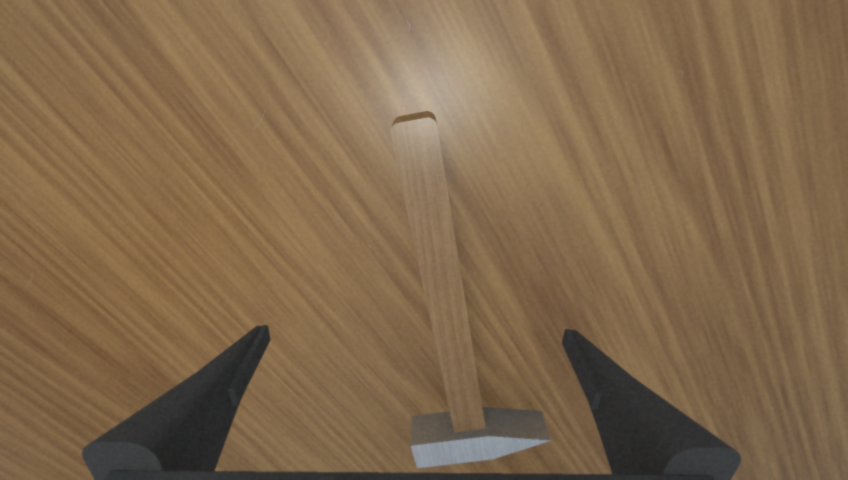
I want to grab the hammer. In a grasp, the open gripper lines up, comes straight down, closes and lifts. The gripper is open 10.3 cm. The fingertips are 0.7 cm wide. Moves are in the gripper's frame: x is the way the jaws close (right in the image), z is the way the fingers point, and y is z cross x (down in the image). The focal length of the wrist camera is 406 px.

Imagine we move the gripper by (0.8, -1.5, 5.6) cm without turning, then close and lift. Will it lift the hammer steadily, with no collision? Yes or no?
No
